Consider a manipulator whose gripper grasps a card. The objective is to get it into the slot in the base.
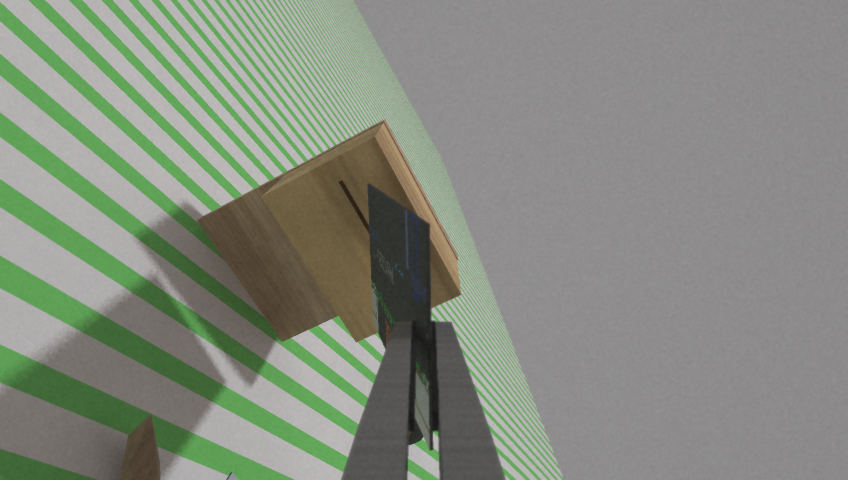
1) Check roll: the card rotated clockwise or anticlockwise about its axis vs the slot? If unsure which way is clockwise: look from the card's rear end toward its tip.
Clockwise

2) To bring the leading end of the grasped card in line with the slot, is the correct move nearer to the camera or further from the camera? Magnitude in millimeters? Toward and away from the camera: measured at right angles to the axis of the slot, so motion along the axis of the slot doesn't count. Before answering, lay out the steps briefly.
Tip at (371, 254), slot at (376, 241)
Gap along the axis ≈ 6.9 mm
Pushed straight in, it lands at (373, 247)
Its miss has a component of 6.5 px further from the camera
Scale that way ≈ 2.36 px/mm
Offset = 6.5 / 2.36 = 2.8 mm
Answer: Nearer, 2.8 mm

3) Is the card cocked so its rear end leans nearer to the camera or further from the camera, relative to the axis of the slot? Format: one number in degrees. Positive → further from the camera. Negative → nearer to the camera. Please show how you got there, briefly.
Tip at (371, 254)
50 mm back along its center line: (397, 294)
If it were straight, that would be at (352, 319)
The difference has a component of 32.3 px nearer to the camera
At about 3.07 px/mm, that's 32.3 / 3.07 = 10.5 mm
Its rear end leans asin(10.5 / 50) = 12° that way, so its tip points further from the camera
Answer: -12

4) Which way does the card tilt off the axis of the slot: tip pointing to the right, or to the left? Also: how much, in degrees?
Left, 12 degrees

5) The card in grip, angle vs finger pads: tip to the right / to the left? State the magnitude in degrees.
Left, 14 degrees
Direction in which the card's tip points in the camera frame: [-0.25, -0.20, 0.95]
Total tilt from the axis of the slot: 17 degrees
